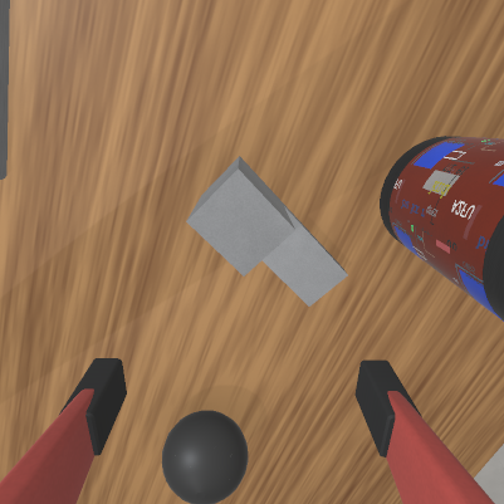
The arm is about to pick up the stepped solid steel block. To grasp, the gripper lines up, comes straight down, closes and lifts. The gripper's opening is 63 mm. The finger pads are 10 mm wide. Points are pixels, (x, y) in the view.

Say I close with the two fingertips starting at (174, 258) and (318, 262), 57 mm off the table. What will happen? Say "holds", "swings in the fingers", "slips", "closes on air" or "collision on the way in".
slips
